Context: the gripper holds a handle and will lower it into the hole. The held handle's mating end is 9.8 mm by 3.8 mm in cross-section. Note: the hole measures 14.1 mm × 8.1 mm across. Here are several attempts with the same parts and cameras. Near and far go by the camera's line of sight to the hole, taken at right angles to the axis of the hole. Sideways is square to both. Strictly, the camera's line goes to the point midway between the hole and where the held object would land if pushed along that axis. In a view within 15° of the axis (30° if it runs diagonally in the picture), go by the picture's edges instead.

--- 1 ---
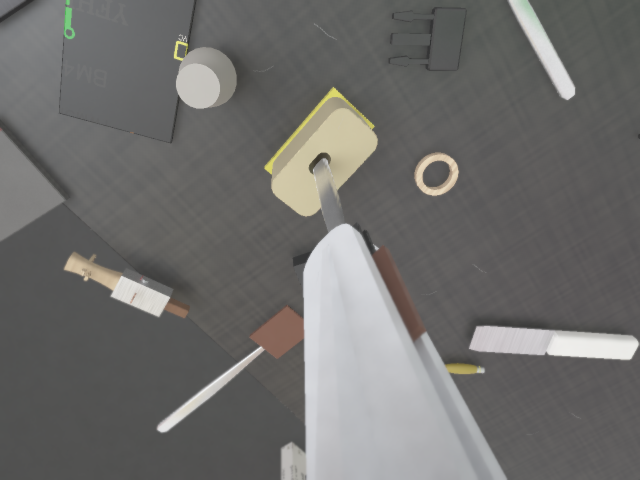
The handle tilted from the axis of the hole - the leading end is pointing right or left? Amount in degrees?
0°
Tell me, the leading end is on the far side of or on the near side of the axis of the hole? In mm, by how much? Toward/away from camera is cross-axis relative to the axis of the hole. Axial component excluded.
0 mm
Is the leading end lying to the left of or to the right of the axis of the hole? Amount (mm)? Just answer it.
0 mm
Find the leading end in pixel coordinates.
(319, 163)

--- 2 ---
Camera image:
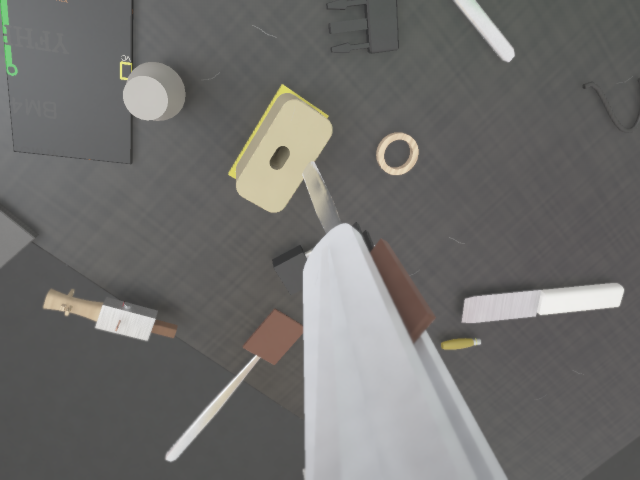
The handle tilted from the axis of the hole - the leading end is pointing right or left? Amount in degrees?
Right, 2°
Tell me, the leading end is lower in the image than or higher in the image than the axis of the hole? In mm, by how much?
Lower, 4 mm
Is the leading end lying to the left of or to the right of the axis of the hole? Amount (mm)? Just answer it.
Right, 15 mm
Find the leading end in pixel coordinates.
(308, 167)

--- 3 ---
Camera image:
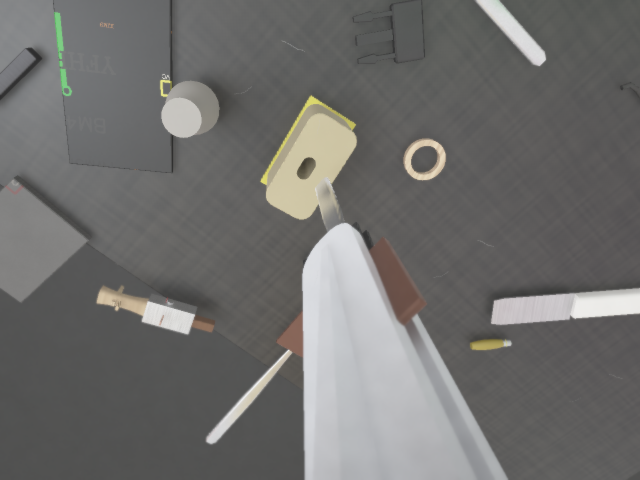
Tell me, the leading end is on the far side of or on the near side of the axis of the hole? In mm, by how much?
Far side, 6 mm
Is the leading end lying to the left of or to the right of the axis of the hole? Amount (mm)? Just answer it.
Right, 7 mm
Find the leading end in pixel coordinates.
(321, 183)

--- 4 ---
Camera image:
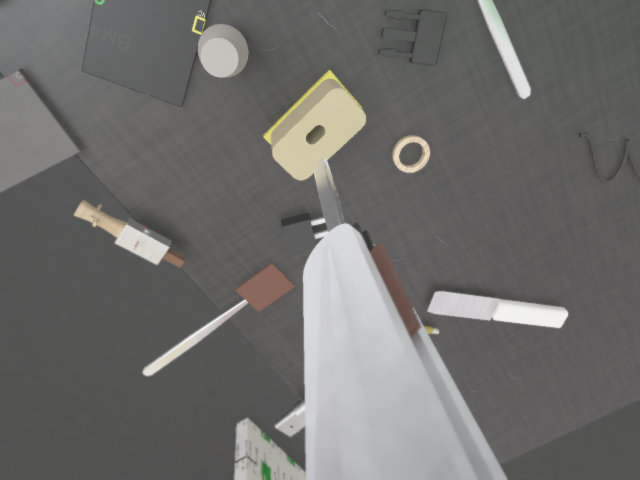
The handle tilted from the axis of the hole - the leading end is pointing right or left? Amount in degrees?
Right, 2°
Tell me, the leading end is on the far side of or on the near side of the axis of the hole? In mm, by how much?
Far side, 1 mm
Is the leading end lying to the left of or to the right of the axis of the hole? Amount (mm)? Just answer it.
Left, 4 mm
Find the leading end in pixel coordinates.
(319, 163)

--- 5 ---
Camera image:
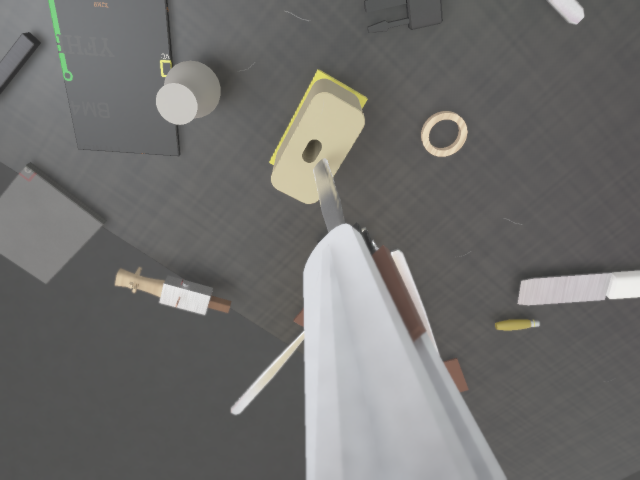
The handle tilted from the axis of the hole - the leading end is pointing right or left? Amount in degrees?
Left, 4°
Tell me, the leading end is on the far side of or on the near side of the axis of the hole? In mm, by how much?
Far side, 5 mm
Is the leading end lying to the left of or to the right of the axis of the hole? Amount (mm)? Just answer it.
Right, 4 mm
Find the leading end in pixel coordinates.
(319, 163)

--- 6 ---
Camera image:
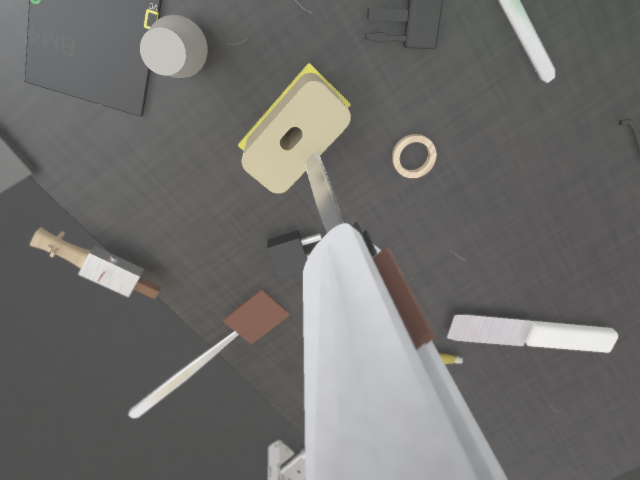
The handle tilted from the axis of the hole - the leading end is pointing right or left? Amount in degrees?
Left, 2°
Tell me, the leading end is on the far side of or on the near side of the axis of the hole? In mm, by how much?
Far side, 12 mm
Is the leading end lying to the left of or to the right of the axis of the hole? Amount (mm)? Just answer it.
Right, 9 mm
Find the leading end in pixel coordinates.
(311, 158)

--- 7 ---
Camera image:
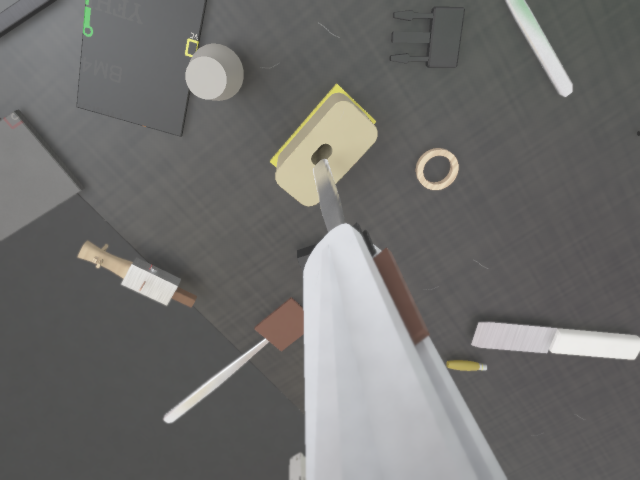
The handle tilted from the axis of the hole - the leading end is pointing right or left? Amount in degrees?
Left, 2°
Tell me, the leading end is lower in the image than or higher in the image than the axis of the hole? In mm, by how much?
Lower, 2 mm
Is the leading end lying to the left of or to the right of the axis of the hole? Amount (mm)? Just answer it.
Left, 2 mm
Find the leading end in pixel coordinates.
(319, 163)
